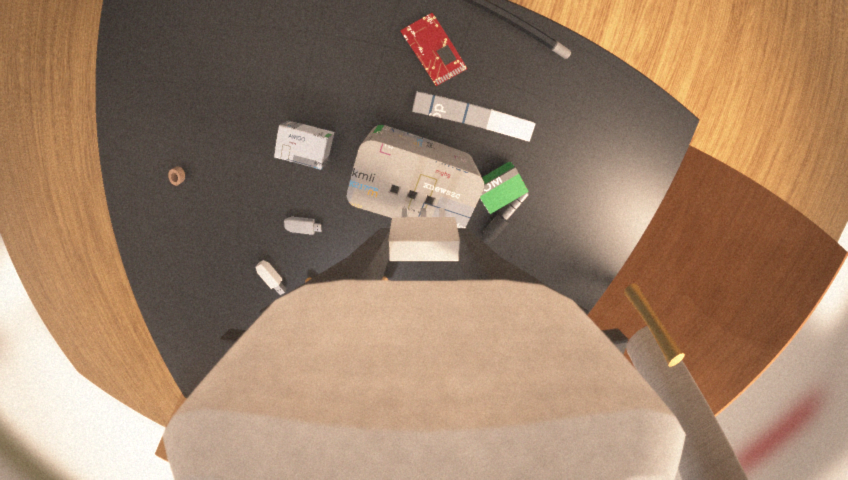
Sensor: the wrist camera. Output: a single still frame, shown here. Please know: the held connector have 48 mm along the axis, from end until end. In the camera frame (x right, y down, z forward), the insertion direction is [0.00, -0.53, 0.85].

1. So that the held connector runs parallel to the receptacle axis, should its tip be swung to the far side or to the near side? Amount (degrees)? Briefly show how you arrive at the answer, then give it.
If it were straight, the held connector would be seen about 26° from end-on
It's seen about 27° from end-on
Its rear end leans 27 - 26 = 1° to the far side, so its tip points to the near side
=> 1° to the far side

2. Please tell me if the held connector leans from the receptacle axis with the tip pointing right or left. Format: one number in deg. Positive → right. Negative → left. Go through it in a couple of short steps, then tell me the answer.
Tip at (423, 210)
30 mm back along its center line: (423, 234)
If it were straight, that would be at (423, 234)
The difference has a component of 0.4 px right
At about 1.75 px/mm, that's 0.4 / 1.75 = 0.2 mm
Its rear end leans asin(0.2 / 30) = 0° that way
=> 0

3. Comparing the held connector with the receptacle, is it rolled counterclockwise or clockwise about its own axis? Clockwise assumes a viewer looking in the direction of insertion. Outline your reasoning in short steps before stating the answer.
Across its tip, its midline runs from (402, 210) to (444, 210)
Matched to the receptacle, that would run from (403, 204) to (443, 216)
So it's rolled about 19° counterclockwise
=> Counterclockwise

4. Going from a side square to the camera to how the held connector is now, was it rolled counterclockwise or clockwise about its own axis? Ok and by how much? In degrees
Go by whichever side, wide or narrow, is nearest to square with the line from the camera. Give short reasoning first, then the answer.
Across its tip, its midline runs from (402, 210) to (444, 210)
Square to the camera, that would run from (402, 211) to (444, 210)
So it's rolled about 1° clockwise
=> 1° clockwise

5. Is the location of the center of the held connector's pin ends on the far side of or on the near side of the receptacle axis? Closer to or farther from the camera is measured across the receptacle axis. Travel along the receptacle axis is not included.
Far side

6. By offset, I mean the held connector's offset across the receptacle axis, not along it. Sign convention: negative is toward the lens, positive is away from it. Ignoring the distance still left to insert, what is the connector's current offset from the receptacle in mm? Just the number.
9.2
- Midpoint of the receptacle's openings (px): (412, 195)
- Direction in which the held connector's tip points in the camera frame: [-0.01, -0.53, 0.85]
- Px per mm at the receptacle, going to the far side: 1.4
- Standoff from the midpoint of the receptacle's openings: 3.6 mm
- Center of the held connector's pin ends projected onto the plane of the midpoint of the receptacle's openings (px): (423, 208)
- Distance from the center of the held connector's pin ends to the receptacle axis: 11.9 mm
